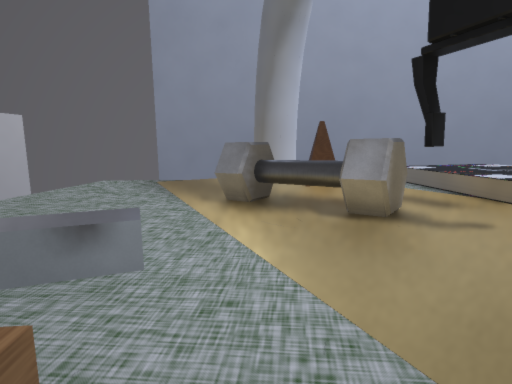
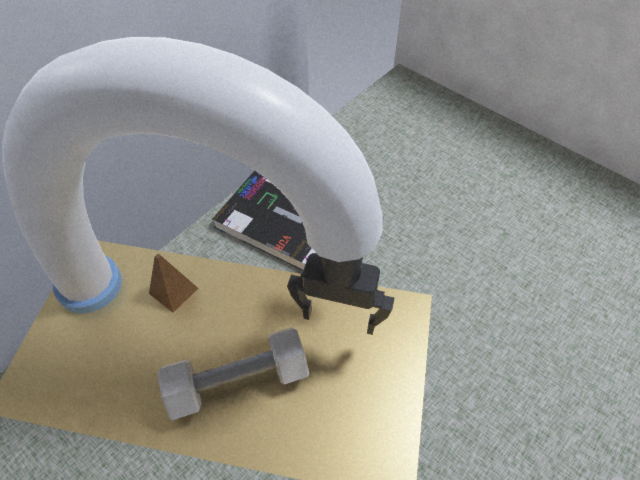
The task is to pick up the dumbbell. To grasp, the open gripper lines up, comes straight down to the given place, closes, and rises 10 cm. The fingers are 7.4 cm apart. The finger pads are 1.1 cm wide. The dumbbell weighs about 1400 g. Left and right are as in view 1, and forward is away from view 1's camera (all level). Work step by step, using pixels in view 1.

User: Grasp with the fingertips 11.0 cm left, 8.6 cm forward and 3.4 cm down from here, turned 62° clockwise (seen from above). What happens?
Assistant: Open fingertips: (288, 185) and (329, 178)
Their height above the table: 2.0 cm
Way in: clear.
The fingers overlap it by 2.2 cm from their tips.
Width at the pads: 2.3 cm
Once gripped, the pads press on it head-on.
Weight: about 1400 g
Center of mass: (303, 172), 0.1 cm horizontally from the middle of where it's gripped
The pads can hold that.
Answer: It's held firmly, and lifts cleanly.
